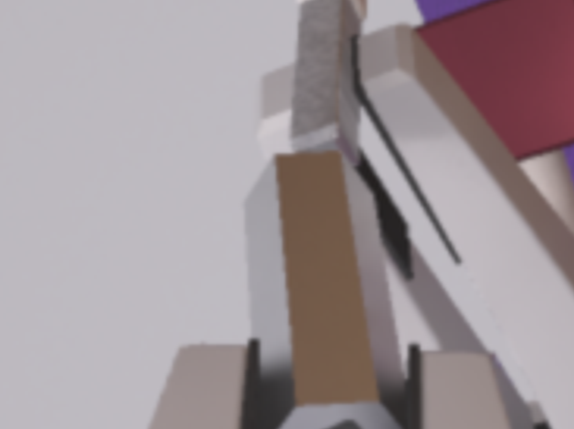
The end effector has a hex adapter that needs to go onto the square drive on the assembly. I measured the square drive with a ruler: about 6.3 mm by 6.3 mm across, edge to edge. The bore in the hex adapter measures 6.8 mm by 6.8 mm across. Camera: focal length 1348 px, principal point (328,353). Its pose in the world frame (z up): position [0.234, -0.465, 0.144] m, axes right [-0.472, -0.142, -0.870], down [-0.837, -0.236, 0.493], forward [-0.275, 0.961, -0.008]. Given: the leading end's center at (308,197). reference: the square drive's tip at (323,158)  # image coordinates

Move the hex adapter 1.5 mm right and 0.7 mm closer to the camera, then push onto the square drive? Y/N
No. Swing the hex adapter's rear end 6° left and 2° farther from the camera, pivoting on its leading end. Roll it 6° clockwise, as seen from its rear end. Then make that move, and slide it straight on.
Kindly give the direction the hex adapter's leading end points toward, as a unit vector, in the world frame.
[0.40, 0.87, -0.27]
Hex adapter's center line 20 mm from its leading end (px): (321,314)
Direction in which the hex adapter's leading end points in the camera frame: [-0.08, -0.68, 0.73]
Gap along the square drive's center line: 6.4 mm
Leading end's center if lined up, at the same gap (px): (322,193)
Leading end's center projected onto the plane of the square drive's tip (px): (310,162)
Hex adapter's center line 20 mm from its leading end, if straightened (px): (300,320)
